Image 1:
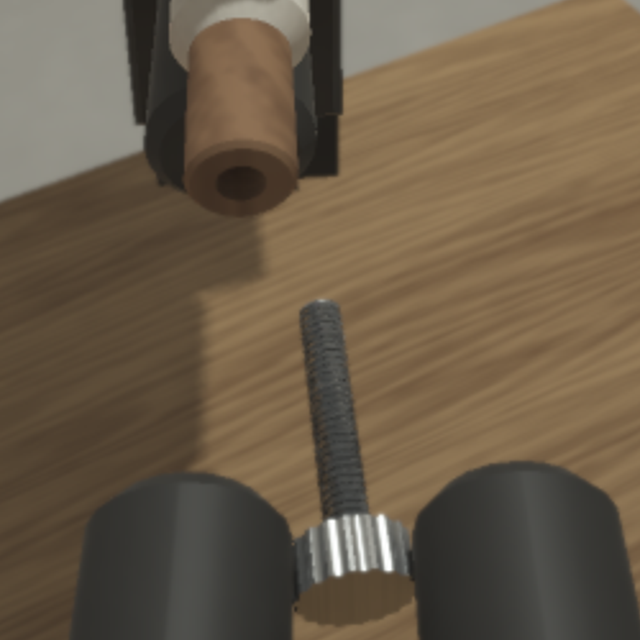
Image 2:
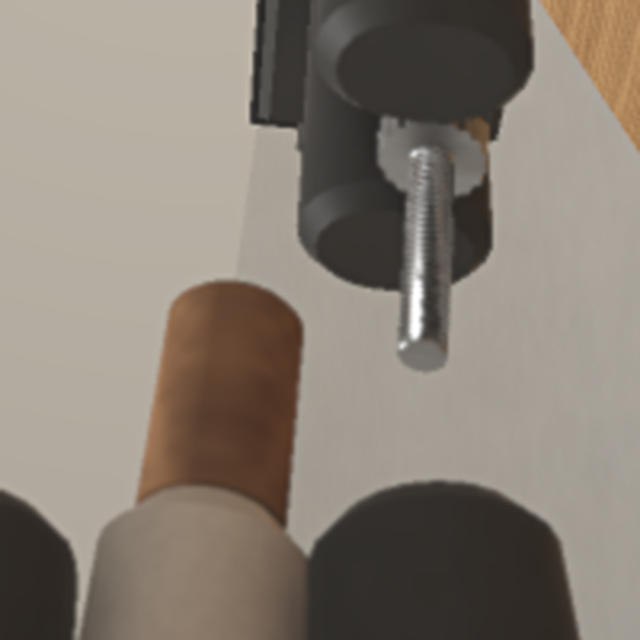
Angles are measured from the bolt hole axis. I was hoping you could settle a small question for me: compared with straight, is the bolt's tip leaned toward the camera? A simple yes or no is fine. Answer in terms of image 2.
Yes
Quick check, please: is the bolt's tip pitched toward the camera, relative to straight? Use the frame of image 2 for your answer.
Yes
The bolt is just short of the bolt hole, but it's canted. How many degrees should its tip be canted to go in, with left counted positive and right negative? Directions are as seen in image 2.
-1.9°
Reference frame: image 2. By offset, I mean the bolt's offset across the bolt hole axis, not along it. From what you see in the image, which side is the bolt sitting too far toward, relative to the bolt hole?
The right
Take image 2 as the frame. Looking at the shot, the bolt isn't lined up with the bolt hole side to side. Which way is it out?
Right
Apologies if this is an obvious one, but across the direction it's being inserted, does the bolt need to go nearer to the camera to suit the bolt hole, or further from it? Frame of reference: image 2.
nearer
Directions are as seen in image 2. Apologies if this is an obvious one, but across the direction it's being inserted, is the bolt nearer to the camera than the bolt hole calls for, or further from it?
further
